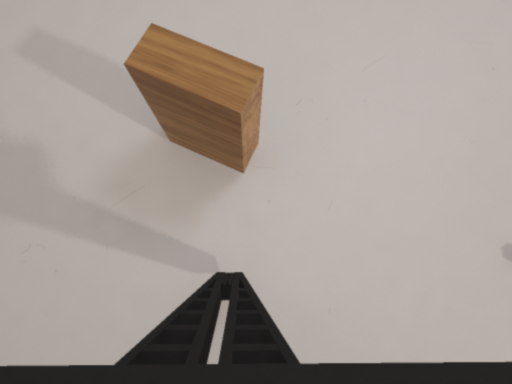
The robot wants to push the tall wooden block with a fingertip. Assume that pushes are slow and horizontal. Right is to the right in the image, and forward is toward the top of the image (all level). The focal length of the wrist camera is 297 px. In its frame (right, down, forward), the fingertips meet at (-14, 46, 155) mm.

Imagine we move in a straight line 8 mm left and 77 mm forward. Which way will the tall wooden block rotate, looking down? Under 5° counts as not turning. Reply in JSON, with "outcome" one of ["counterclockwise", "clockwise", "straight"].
{"outcome": "counterclockwise"}

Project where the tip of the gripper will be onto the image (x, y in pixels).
(218, 144)
